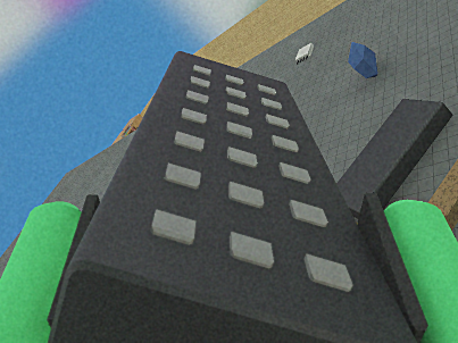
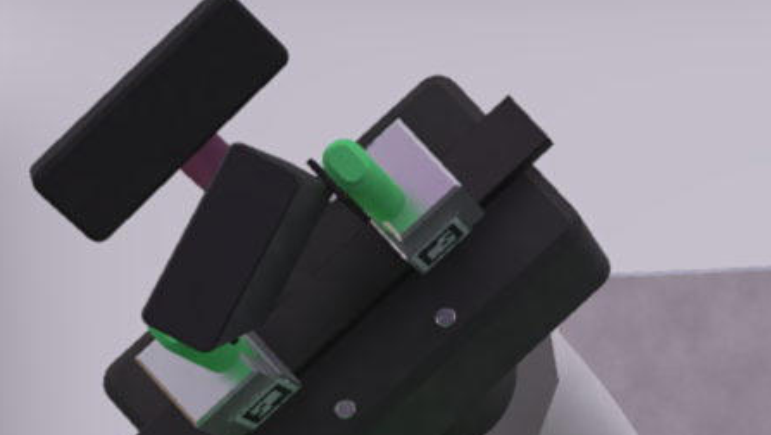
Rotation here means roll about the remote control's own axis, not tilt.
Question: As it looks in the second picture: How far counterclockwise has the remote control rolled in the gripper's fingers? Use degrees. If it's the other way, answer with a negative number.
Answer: 19

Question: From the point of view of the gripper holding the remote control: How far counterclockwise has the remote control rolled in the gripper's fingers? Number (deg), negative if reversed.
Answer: -19
